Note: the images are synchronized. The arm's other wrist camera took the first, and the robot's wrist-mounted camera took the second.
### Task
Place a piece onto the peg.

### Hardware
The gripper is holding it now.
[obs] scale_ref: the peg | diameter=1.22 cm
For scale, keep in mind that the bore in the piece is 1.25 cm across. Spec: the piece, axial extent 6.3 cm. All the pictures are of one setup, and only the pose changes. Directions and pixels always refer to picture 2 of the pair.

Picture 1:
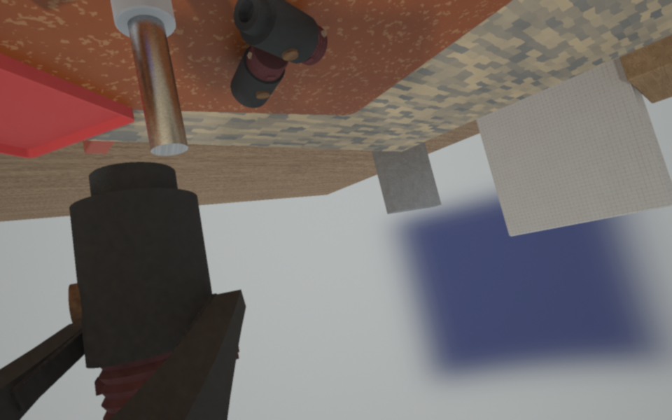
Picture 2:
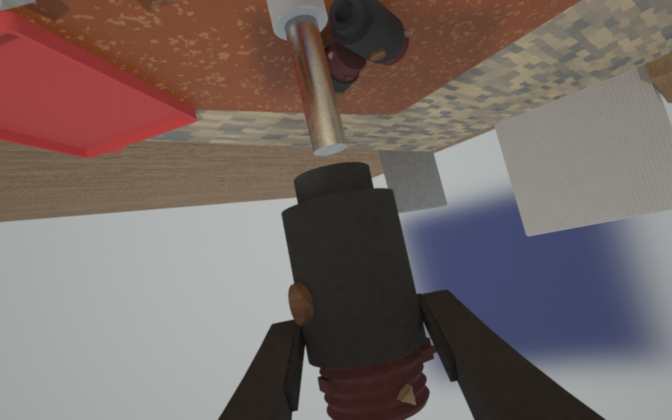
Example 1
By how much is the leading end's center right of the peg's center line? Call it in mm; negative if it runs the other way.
-1.6
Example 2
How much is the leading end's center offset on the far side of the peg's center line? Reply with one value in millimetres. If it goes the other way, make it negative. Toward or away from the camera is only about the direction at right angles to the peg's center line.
-23.2
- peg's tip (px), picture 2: (330, 149)
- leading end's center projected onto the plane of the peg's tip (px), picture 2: (320, 130)
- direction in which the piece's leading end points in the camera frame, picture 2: [-0.20, -0.97, 0.14]

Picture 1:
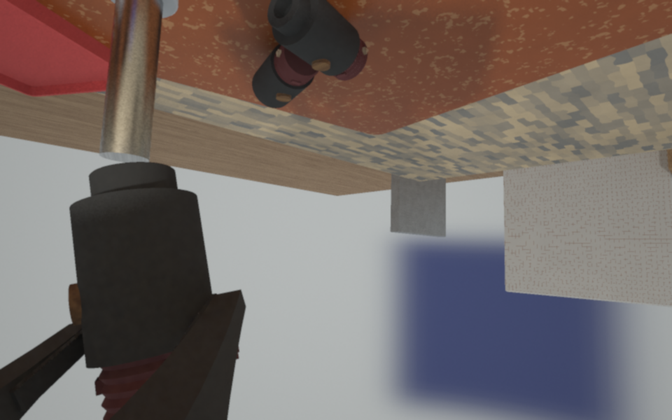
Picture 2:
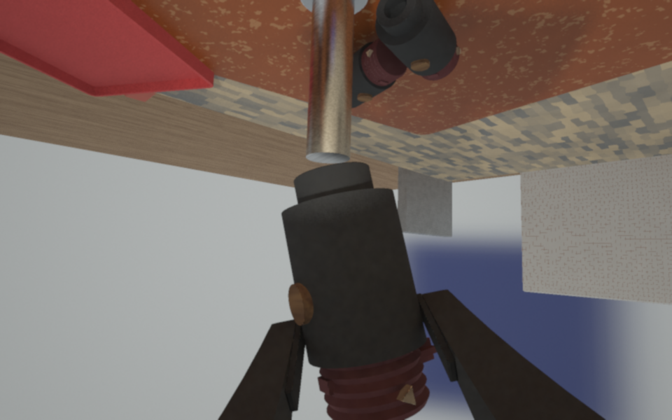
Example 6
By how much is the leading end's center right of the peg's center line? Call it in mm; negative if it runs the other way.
1.1
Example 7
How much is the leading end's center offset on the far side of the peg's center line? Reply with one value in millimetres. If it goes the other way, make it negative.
3.5
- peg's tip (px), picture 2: (327, 158)
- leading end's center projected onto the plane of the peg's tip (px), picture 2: (331, 161)
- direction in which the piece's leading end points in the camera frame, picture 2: [-0.20, -0.97, 0.14]

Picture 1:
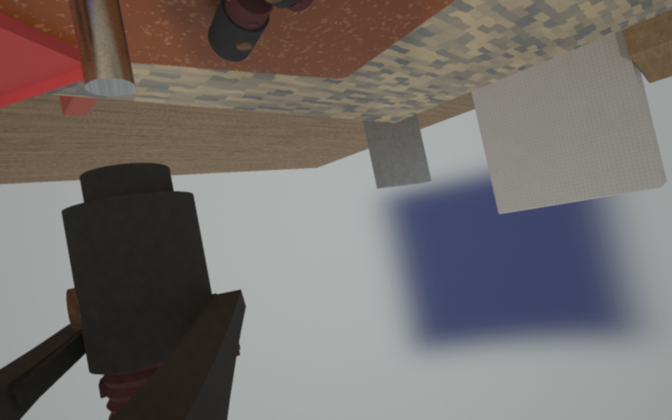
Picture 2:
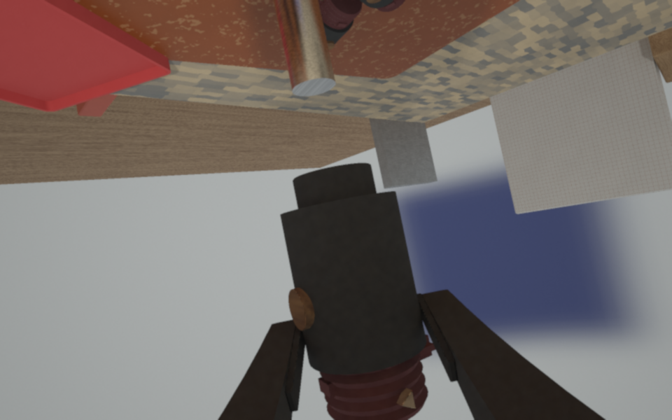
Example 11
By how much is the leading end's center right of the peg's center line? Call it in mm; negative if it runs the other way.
0.0
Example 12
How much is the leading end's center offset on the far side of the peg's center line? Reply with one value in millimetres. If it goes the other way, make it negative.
-0.1
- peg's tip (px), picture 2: (314, 87)
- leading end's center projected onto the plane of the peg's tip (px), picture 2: (313, 87)
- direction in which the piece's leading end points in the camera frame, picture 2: [-0.20, -0.98, 0.04]

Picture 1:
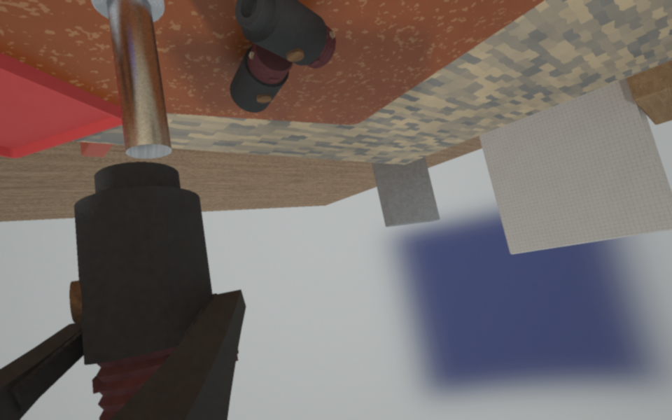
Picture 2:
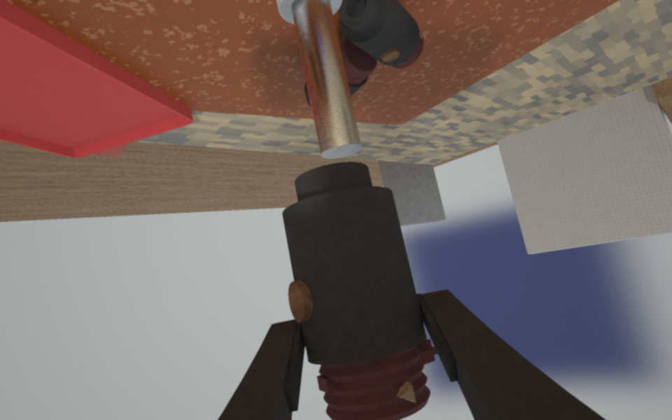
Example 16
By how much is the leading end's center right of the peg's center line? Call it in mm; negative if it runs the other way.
-4.3
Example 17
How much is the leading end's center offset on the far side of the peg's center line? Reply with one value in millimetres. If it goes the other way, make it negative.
0.1
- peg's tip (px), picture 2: (341, 151)
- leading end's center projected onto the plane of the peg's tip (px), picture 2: (327, 154)
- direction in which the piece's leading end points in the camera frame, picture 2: [-0.20, -0.96, 0.20]

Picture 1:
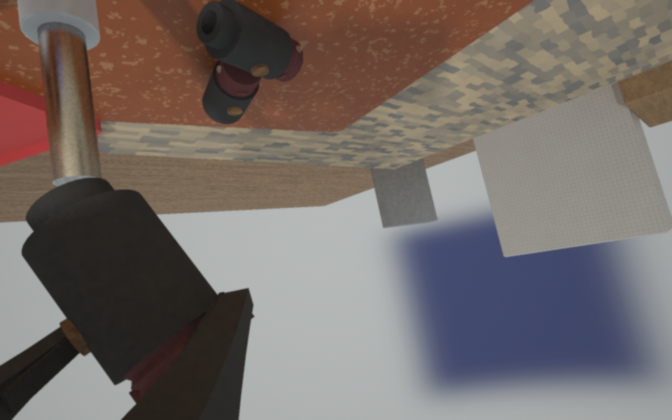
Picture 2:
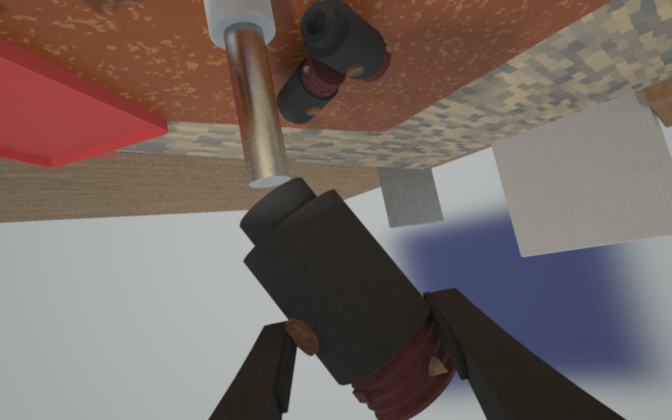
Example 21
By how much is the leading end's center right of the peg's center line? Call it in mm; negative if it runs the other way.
-0.7
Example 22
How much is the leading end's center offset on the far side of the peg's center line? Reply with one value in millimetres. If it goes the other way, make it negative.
-3.9
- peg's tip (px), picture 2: (270, 182)
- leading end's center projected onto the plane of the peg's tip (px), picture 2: (267, 179)
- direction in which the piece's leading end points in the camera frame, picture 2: [-0.63, -0.77, 0.09]
